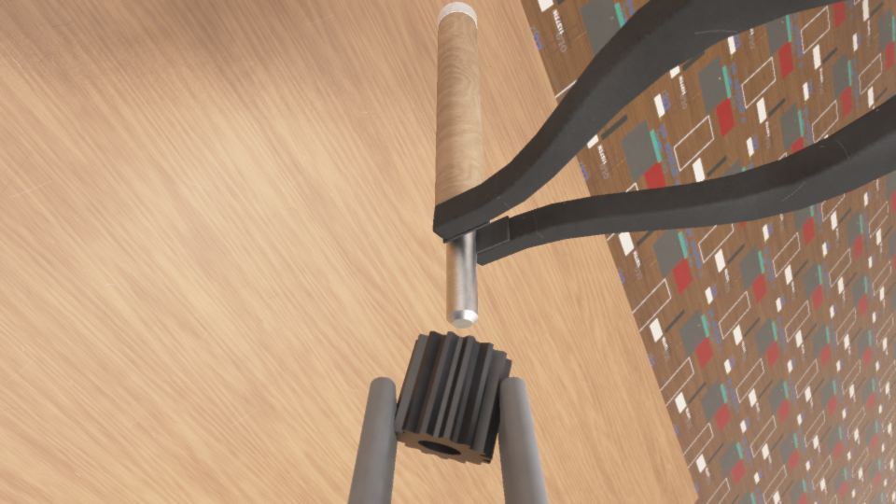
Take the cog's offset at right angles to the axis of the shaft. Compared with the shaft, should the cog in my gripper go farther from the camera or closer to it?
It should go farther from the camera.
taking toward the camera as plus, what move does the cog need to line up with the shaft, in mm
-4.5 mm
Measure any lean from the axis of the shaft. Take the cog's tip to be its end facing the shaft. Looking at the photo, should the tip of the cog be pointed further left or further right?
It should be pointed further left.
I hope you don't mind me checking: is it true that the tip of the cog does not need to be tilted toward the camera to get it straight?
Yes
